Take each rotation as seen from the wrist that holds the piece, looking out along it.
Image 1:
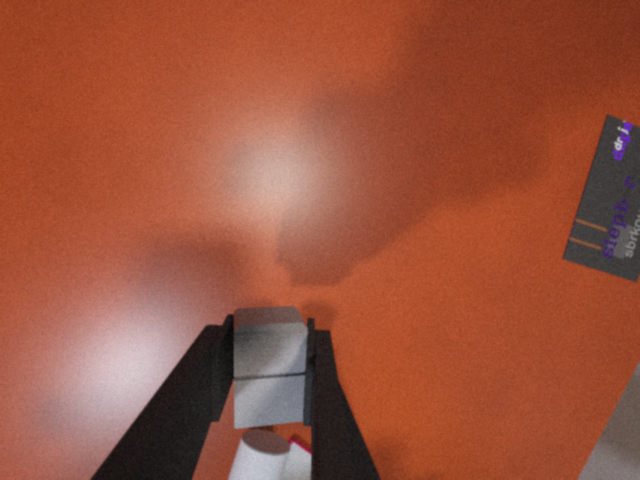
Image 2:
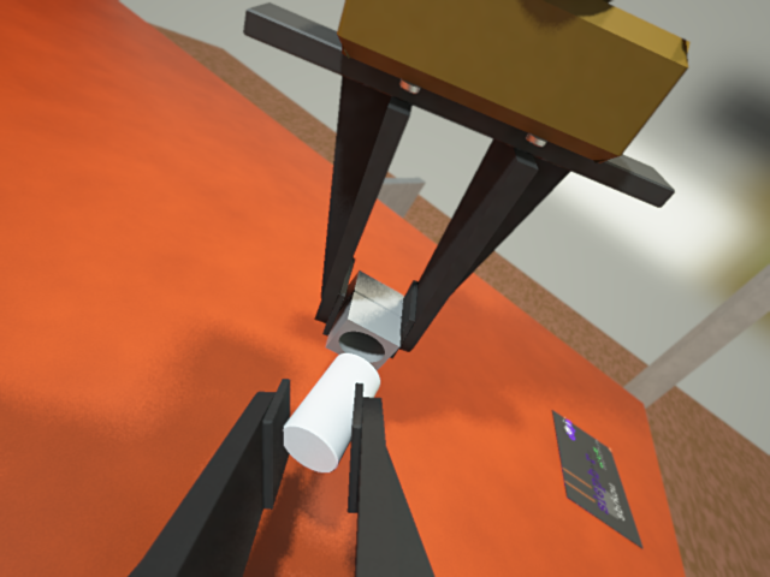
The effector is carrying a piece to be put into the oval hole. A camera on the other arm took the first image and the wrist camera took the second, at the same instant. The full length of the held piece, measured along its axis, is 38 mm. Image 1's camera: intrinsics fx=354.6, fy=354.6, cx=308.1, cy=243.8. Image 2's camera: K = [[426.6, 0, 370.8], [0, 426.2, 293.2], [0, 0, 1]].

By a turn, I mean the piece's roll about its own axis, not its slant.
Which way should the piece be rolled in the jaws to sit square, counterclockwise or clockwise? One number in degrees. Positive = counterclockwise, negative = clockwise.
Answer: 30
